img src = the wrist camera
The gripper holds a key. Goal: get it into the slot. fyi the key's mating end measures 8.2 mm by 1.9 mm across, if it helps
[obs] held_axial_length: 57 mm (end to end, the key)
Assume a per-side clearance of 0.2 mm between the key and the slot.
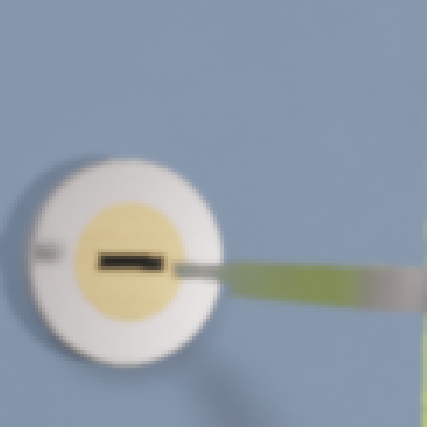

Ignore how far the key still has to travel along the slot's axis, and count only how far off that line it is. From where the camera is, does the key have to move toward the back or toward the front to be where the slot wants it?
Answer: front
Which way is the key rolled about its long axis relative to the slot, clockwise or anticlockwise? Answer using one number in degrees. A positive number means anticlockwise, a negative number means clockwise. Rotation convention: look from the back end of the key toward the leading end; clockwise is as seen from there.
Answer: 0
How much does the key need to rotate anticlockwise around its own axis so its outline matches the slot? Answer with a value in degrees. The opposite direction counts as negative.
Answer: 0
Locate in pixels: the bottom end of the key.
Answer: (182, 269)
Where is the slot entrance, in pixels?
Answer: (131, 262)
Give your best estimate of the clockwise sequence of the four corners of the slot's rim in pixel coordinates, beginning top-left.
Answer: (97, 251), (165, 253), (165, 272), (96, 271)
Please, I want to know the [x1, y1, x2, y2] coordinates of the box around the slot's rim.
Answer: [96, 251, 165, 272]
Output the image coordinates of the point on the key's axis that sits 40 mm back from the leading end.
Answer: (399, 283)
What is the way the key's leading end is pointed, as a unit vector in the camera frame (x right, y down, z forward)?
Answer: [-0.55, -0.01, 0.84]
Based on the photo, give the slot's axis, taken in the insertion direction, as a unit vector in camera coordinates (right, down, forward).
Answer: [-0.54, 0.00, 0.84]
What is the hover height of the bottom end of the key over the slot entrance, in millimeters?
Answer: 11.6 mm
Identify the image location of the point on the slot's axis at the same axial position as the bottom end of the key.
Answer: (175, 263)
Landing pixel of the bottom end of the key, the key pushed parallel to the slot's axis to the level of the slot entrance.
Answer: (138, 267)
